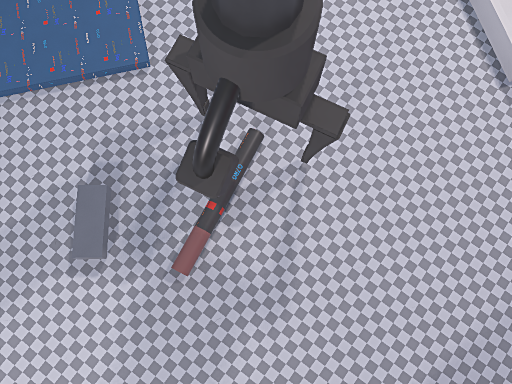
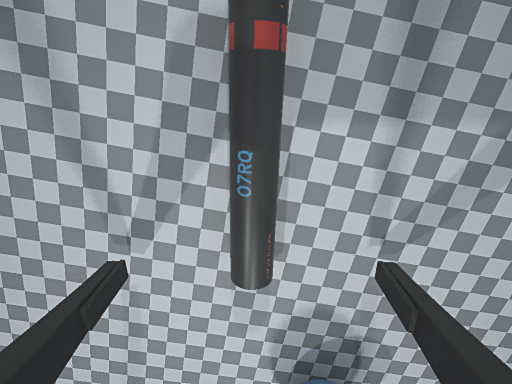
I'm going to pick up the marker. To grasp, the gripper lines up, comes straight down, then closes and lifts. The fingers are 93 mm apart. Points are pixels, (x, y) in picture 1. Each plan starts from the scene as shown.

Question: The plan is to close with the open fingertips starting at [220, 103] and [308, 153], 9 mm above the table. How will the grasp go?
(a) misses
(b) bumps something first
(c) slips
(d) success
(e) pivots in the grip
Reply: a

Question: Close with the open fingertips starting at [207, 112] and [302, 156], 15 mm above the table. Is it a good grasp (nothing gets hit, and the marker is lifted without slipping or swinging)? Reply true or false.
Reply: false

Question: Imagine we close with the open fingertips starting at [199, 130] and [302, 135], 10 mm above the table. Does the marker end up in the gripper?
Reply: No.

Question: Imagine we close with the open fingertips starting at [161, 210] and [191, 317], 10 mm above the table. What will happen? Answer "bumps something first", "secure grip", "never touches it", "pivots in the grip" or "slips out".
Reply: slips out

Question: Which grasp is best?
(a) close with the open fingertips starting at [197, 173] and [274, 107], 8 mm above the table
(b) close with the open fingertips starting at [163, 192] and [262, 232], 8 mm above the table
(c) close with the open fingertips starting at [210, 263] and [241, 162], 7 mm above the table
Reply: (b)

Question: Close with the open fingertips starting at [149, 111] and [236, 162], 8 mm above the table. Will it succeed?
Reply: No
